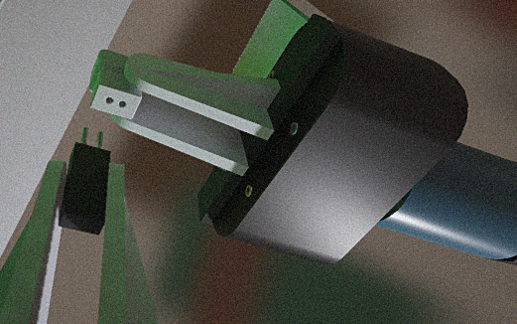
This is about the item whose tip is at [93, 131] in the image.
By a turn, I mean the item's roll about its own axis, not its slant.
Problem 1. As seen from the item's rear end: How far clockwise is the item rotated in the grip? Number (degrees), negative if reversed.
15

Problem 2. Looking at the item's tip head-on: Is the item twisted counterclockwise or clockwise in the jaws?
Counterclockwise
